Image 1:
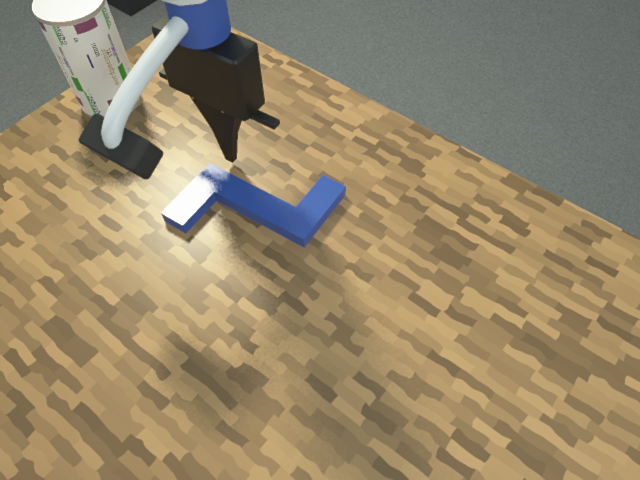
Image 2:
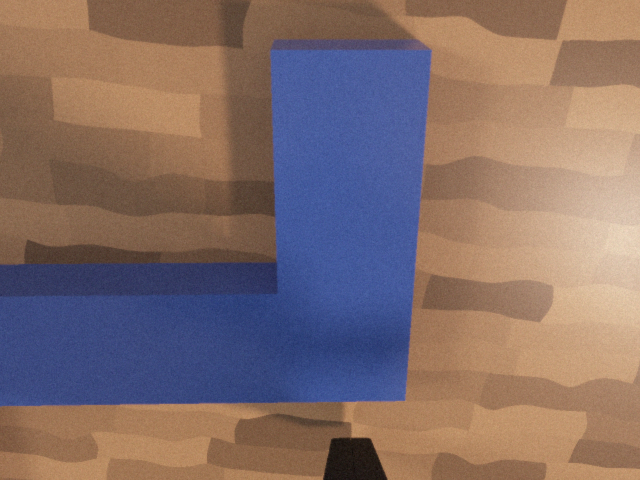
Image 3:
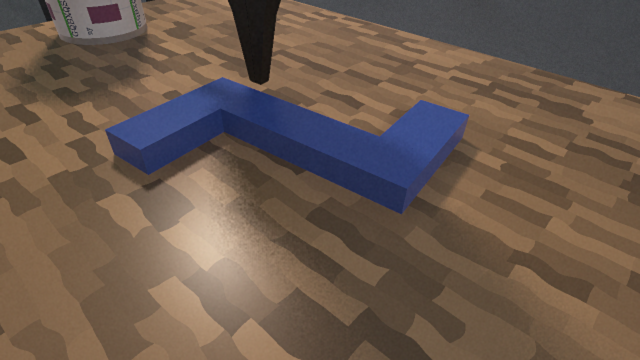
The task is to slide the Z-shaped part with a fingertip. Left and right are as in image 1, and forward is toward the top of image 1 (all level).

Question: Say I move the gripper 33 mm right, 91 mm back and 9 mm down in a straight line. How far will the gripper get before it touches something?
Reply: About 25 mm
